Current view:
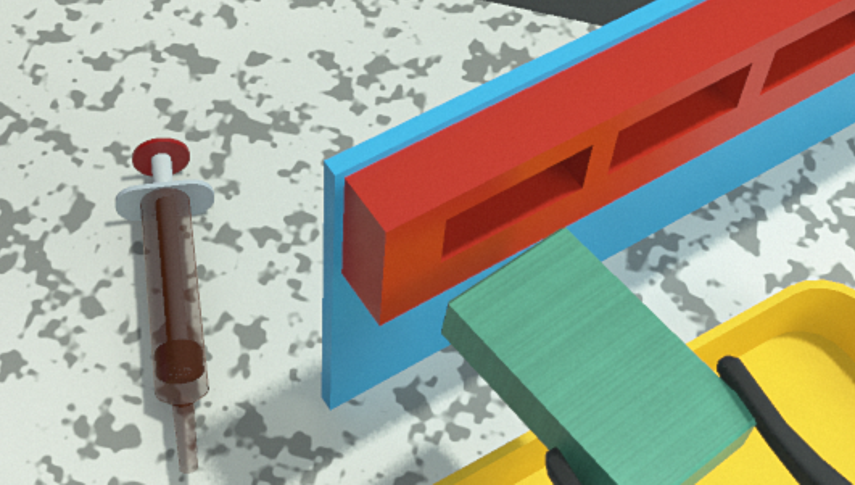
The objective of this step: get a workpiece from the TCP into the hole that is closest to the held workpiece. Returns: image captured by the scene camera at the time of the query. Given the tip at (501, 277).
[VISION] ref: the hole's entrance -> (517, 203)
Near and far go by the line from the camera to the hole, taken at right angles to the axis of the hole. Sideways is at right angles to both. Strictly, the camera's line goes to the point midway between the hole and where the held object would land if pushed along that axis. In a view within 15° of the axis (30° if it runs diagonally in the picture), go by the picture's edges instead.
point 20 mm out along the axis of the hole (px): (573, 271)
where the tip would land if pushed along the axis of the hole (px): (472, 240)
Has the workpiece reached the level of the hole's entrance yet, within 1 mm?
no
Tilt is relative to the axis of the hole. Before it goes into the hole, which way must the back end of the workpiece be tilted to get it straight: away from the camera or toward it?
The back end must be tilted 4° toward the camera.
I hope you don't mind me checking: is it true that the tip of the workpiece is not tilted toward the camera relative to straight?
No
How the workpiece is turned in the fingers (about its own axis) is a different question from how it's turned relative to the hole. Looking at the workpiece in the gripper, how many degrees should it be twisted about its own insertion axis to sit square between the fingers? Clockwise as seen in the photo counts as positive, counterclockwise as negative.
-16°
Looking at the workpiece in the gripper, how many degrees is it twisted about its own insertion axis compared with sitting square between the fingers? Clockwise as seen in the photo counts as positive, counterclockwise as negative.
16°
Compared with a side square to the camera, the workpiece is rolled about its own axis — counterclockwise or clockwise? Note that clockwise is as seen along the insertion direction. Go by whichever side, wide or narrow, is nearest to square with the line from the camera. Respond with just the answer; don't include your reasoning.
clockwise
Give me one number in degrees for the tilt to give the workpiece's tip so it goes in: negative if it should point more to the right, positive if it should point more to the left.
-5°
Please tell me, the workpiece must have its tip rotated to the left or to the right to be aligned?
To the right.
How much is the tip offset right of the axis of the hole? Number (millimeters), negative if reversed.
-12
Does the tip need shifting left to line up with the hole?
no
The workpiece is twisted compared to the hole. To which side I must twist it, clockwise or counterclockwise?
Counterclockwise
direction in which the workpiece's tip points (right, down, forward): [-0.62, -0.63, 0.47]
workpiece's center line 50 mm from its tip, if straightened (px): (651, 465)
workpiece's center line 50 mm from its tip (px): (672, 452)
